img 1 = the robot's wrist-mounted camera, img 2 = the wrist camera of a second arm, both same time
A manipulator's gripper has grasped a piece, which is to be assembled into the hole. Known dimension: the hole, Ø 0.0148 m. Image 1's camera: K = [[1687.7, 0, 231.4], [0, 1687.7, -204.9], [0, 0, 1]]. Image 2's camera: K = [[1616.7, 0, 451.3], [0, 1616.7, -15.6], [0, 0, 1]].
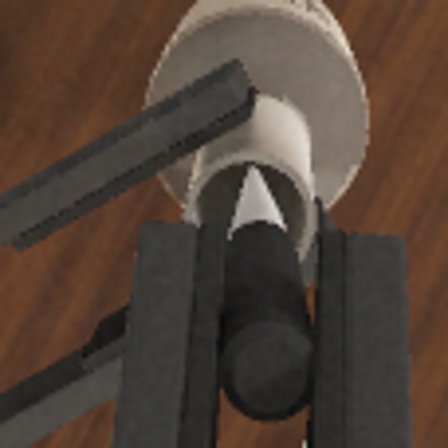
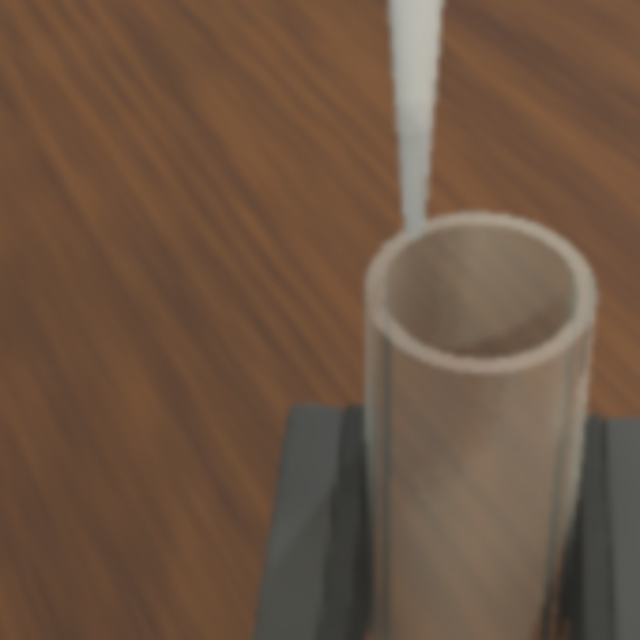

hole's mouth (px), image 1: [249, 218]
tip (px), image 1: [253, 172]
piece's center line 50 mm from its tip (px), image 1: [259, 253]
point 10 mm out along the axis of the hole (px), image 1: [248, 235]
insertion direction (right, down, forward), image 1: [0.02, 0.04, 1.00]
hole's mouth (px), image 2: [480, 287]
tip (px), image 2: [414, 232]
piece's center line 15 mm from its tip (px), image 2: [415, 68]
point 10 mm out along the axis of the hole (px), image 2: [485, 183]
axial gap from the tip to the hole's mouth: 2.0 mm
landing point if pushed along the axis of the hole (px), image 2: [414, 252]
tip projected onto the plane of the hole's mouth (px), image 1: [253, 169]

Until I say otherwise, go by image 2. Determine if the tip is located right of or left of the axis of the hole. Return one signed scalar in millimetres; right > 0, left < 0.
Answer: -5.1

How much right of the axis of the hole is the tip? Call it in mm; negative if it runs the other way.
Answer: -5.1

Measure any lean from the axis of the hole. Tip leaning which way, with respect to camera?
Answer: Toward the camera.

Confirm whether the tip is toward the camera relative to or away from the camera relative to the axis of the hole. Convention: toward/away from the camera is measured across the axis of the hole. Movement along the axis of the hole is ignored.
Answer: away

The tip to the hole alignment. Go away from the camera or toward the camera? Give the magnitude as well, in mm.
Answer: toward, 3.7 mm

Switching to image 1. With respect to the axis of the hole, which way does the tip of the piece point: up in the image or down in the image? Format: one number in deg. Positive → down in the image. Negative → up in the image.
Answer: +1
